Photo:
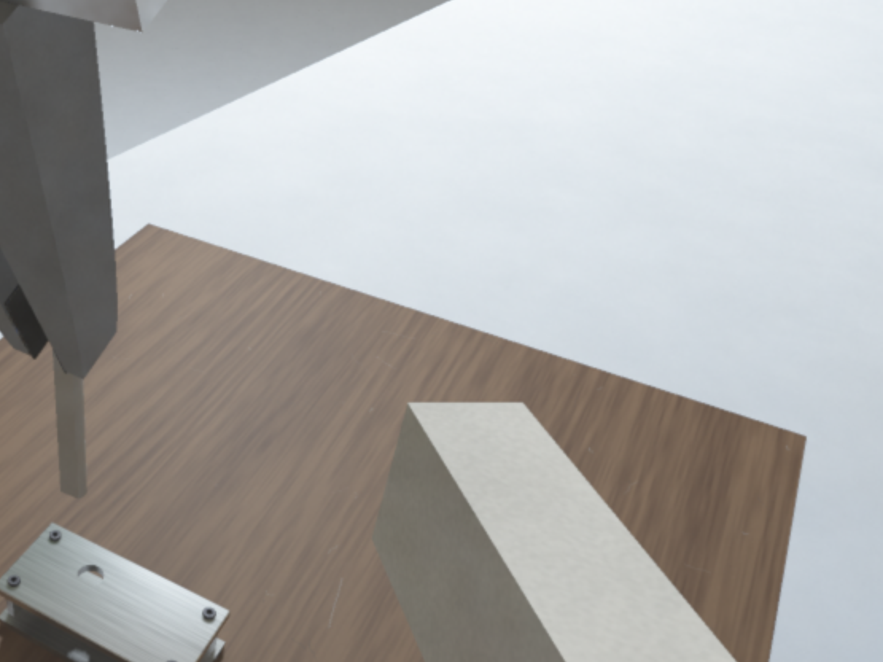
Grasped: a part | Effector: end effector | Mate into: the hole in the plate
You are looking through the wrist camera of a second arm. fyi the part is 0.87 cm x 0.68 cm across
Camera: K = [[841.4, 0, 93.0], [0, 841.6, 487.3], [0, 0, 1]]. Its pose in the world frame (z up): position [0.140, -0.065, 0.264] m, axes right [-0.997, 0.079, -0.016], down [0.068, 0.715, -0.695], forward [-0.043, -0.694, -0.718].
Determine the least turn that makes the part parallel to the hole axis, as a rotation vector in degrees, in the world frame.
[-11, 0, 0]
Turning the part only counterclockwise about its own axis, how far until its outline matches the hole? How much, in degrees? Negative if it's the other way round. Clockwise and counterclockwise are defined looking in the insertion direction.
2
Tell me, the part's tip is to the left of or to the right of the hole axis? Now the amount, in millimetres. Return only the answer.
4.6 mm left
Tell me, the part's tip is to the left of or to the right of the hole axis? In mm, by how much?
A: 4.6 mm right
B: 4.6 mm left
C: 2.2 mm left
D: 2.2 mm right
B
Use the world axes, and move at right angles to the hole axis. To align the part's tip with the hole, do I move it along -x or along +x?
-x
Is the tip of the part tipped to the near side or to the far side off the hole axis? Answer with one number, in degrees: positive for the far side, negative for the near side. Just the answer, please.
-11
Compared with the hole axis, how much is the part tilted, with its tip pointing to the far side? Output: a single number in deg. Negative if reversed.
-11
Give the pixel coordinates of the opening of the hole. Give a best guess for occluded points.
[90, 575]
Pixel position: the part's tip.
[73, 491]
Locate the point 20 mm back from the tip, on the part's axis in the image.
[71, 438]
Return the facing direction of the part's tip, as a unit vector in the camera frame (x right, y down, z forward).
[0.02, 0.82, 0.57]
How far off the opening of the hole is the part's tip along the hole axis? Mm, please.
45.5 mm
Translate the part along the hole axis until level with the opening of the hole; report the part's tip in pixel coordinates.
[77, 578]
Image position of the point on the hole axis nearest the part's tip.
[87, 488]
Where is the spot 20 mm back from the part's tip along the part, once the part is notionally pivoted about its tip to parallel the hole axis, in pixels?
[71, 446]
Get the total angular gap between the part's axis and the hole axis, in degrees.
11
